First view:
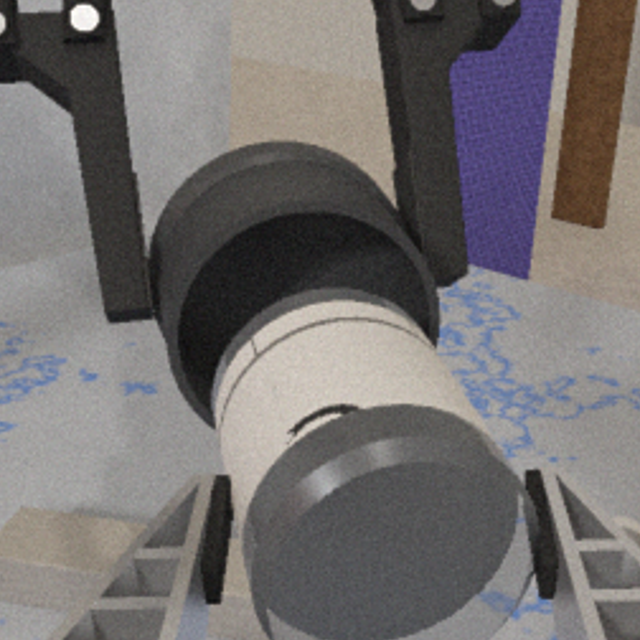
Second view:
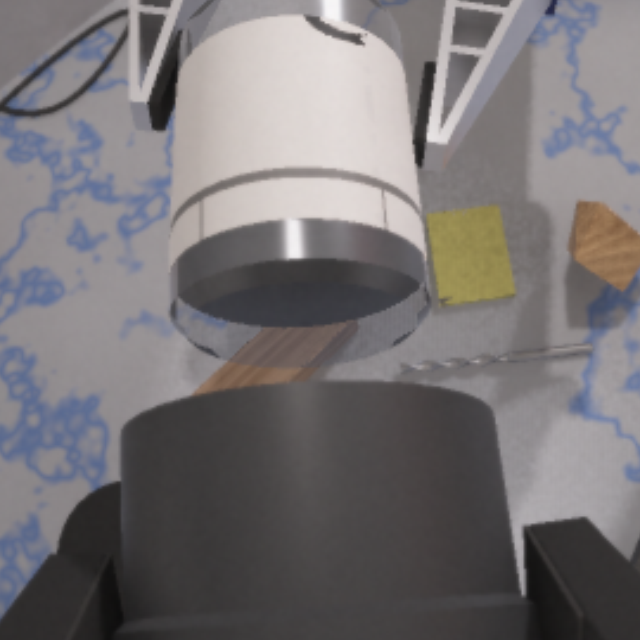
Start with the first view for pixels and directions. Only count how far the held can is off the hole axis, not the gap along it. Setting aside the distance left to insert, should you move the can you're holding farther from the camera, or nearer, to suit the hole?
Nearer
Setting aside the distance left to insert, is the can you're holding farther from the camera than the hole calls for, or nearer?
Farther
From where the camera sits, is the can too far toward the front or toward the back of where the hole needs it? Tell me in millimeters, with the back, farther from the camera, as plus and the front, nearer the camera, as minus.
+2.1 mm
